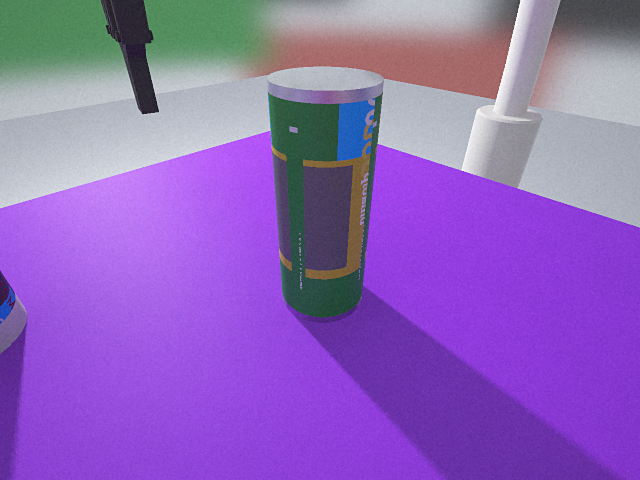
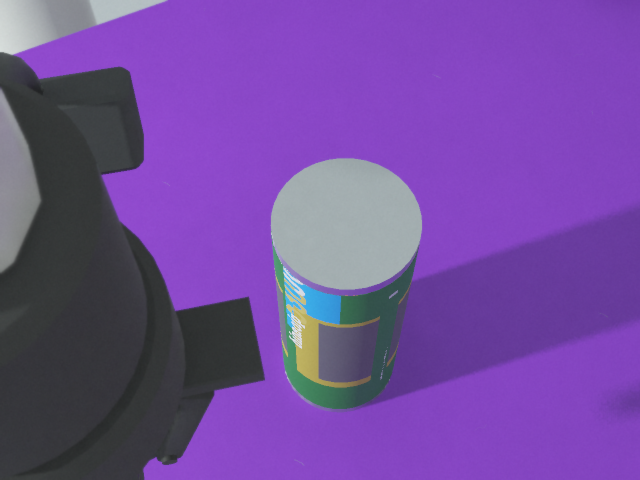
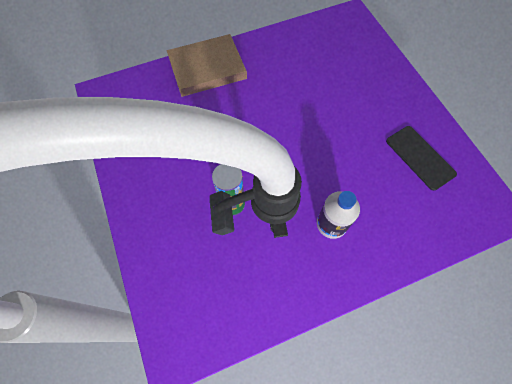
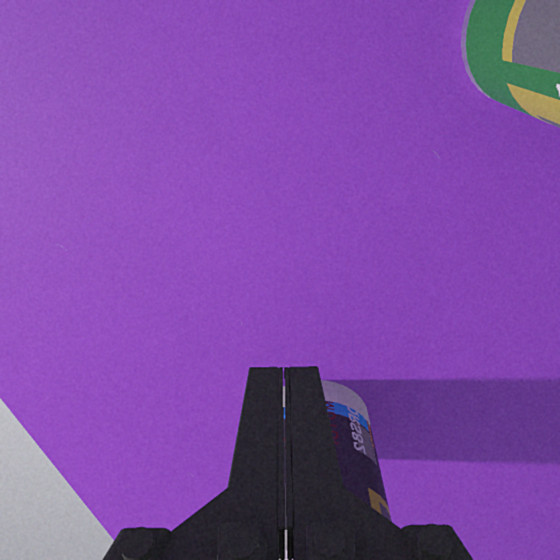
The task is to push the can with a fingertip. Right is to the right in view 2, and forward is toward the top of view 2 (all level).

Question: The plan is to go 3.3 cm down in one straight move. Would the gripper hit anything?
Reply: No.
